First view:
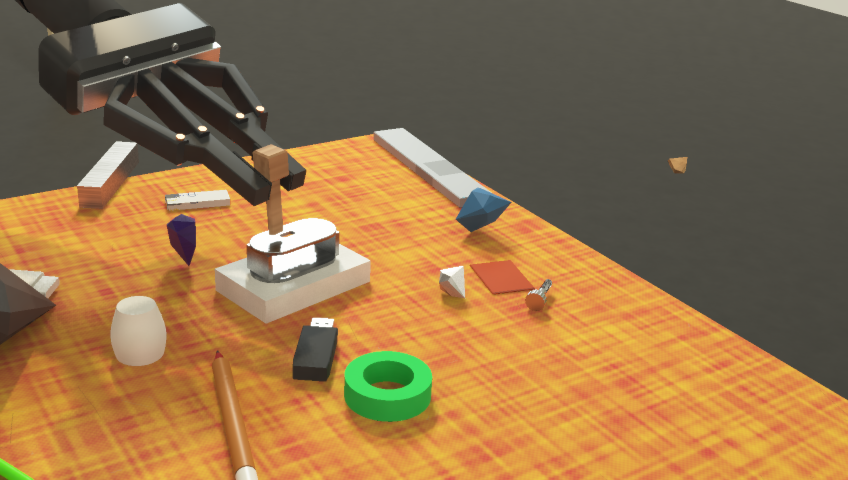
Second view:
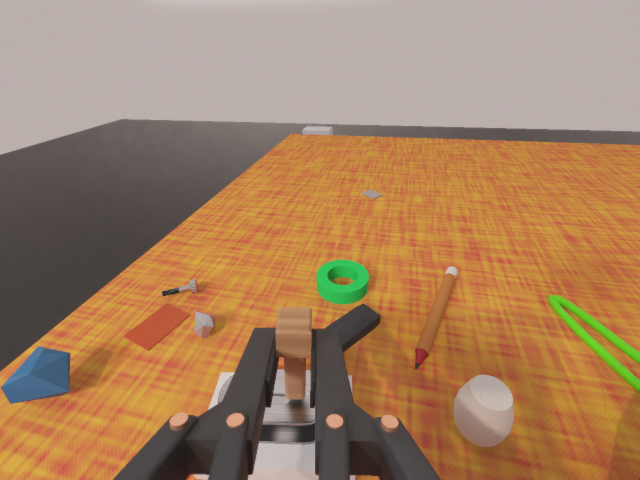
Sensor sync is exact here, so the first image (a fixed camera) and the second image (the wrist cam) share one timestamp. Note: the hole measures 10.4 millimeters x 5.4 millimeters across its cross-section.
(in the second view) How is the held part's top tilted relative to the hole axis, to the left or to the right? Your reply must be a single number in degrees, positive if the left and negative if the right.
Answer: -4

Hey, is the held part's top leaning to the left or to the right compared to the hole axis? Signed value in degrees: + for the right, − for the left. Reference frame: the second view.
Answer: 4

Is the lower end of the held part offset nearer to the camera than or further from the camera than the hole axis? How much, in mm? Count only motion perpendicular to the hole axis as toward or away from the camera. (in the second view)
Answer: nearer, 2.2 mm

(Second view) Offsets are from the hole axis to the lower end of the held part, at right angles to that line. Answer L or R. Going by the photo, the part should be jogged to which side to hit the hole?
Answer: L
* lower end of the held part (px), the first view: (276, 232)
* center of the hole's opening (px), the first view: (287, 234)
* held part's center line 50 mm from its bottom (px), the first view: (270, 151)
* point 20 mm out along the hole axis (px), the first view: (287, 202)
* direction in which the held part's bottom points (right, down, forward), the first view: [0.00, 0.88, 0.48]
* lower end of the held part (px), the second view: (295, 394)
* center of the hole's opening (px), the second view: (278, 398)
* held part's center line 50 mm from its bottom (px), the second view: (294, 320)
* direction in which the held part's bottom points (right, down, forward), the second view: [-0.03, 0.84, 0.54]
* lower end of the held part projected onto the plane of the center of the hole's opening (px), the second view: (296, 399)
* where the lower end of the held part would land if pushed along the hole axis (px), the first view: (276, 238)

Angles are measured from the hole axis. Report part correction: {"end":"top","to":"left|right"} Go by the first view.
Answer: {"end":"top","to":"right"}

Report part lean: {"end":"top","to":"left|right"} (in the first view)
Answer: {"end":"top","to":"left"}
